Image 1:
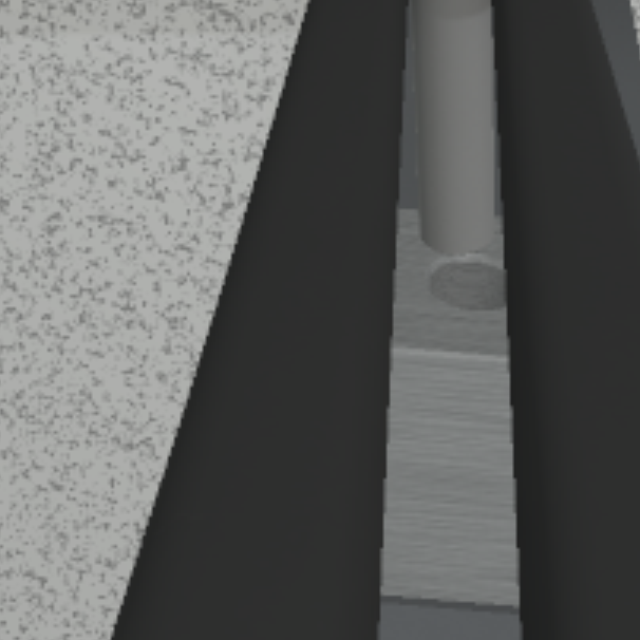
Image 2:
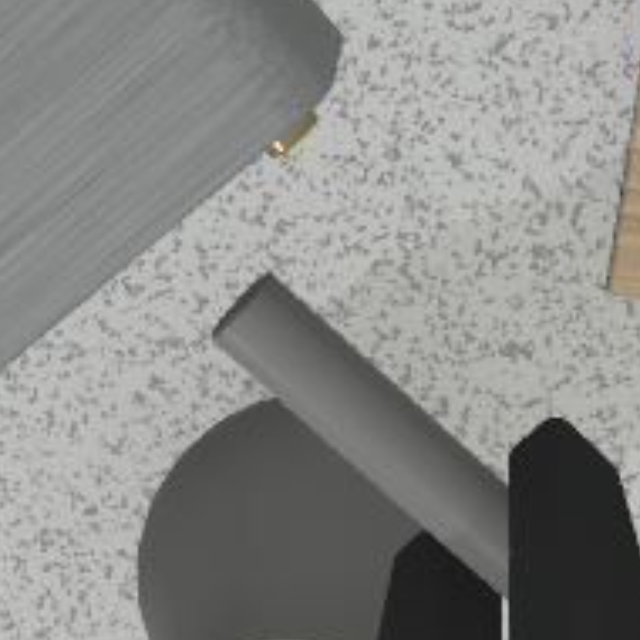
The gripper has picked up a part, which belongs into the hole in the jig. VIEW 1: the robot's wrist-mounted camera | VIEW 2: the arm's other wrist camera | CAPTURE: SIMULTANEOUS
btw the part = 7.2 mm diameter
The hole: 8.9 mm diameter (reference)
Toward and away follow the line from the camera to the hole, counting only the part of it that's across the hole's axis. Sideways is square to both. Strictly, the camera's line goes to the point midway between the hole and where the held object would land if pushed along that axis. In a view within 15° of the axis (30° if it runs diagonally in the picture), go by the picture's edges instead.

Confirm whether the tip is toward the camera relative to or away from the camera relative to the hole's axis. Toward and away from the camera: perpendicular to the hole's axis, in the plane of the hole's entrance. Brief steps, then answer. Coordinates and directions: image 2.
Image 2: tip at (238, 303), hole at (149, 220)
Image 1: tip at (457, 234), hole at (473, 281)
Let g be the gap along the axis, d the offset away from image 2's camera, and s the offset to the right in image 2
s ≈ 0.7 mm
In image 2 it looks 9.5 mm out along the axis: 0.99 g - 0.12 d = 9.5
In image 1 it looks 4.1 mm out along the axis: 0.83 g + 0.54 d + 0.13 s = 4.1
Solving: g = 8.8 mm, d = -6.2 mm
Final answer: Toward

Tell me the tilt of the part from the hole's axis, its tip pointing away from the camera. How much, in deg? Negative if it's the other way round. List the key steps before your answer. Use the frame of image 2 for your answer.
Tip at (238, 303)
30 mm back along its center line: (508, 543)
If it were straight, that would be at (476, 560)
The difference has a component of 12.8 px toward the camera
At about 4.4 px/mm, that's 12.8 / 4.4 = 2.9 mm
Its rear end leans asin(2.9 / 30) = 6° that way, so its tip points away from the camera
Final answer: 6

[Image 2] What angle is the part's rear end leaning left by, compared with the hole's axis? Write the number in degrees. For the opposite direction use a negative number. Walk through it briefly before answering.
Tip at (238, 303)
30 mm back along its center line: (508, 543)
If it were straight, that would be at (476, 560)
The difference has a component of 33.9 px right
At about 11.88 px/mm, that's 33.9 / 11.88 = 2.9 mm
Its rear end leans asin(2.9 / 30) = 6° that way, so its tip points left
Final answer: -6

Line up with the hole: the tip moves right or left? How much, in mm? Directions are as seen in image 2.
0.7 mm left
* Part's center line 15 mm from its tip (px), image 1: (453, 99)
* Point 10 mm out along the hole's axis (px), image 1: (483, 194)
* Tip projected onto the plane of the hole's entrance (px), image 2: (162, 222)
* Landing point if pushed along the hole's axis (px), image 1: (448, 312)
